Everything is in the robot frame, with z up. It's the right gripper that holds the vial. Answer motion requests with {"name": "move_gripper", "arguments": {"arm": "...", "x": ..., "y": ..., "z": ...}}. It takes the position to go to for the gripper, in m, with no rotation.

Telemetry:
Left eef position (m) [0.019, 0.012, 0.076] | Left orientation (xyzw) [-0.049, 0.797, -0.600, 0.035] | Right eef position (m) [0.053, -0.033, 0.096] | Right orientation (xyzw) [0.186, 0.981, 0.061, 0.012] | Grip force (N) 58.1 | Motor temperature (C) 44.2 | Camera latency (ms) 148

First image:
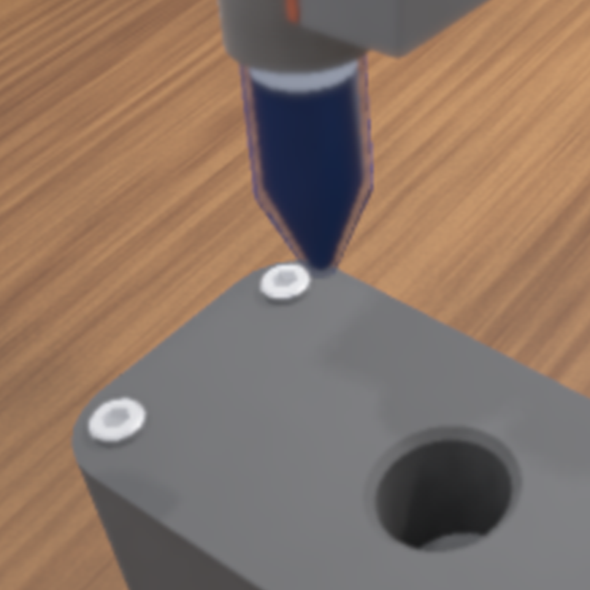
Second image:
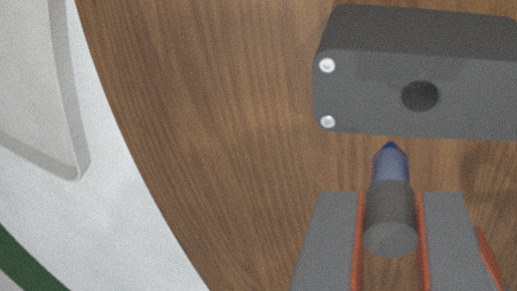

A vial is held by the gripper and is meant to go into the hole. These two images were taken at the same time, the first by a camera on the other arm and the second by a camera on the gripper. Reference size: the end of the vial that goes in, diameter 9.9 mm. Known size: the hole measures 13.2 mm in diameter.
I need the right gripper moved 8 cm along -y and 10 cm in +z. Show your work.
Now at [0.053, -0.033, 0.096]
Move by [0.000, -0.080, 0.100]
x: 0.053 + 0.000 = 0.053
y: -0.033 - 0.080 = -0.113
z: 0.096 + 0.100 = 0.196
Answer: {"name": "move_gripper", "arguments": {"arm": "right", "x": 0.053, "y": -0.113, "z": 0.196}}
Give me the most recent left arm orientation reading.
[-0.049, 0.797, -0.600, 0.035]
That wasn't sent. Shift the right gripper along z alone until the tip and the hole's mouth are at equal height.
{"name": "move_gripper", "arguments": {"arm": "right", "x": 0.053, "y": -0.033, "z": 0.072}}
